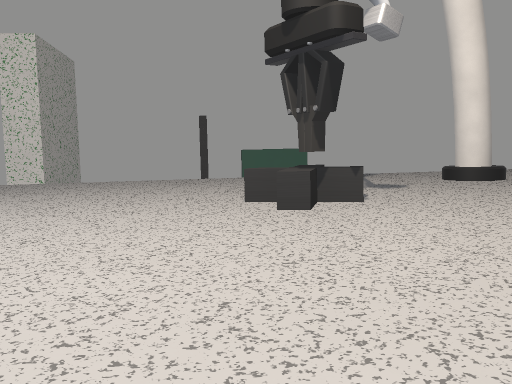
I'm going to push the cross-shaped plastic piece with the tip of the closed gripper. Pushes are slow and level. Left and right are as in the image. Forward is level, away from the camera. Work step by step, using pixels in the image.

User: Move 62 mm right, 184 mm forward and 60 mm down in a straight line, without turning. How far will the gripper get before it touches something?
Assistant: Path of the gripper's tip: (311, 151) to (342, 194)
Height above the table: 50 mm to -9 mm
After 55 mm, a finger hits the cross-shaped plastic piece at (320, 166).
Answer: About 55 mm
